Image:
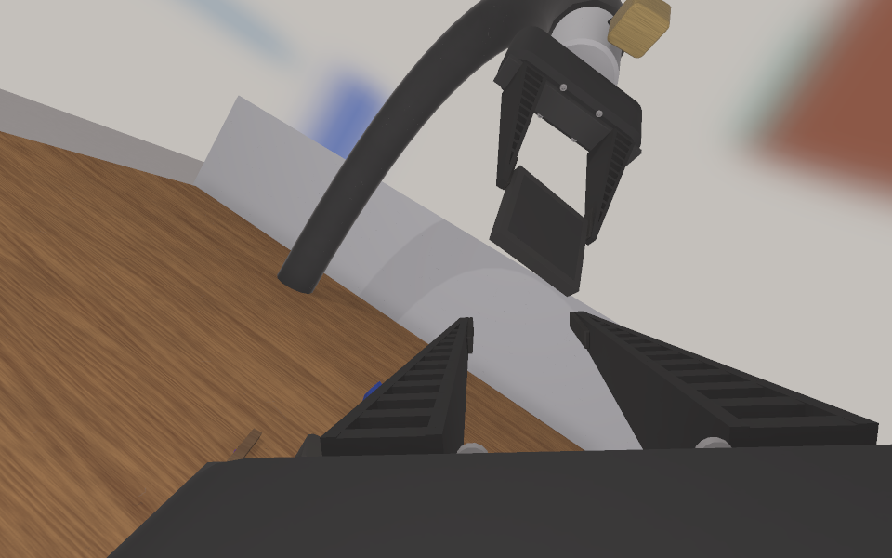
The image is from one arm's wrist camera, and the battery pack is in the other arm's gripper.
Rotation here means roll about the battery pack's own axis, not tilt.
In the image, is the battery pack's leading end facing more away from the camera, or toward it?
toward
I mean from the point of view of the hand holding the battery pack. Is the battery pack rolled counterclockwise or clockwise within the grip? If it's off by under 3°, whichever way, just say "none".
counterclockwise
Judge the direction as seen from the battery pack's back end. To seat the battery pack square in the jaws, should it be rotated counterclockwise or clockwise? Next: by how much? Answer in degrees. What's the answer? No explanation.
clockwise, 6°
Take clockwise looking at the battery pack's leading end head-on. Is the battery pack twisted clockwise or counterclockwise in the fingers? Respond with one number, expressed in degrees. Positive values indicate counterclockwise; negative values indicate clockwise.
-6
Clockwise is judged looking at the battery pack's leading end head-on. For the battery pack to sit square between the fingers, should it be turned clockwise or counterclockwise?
counterclockwise
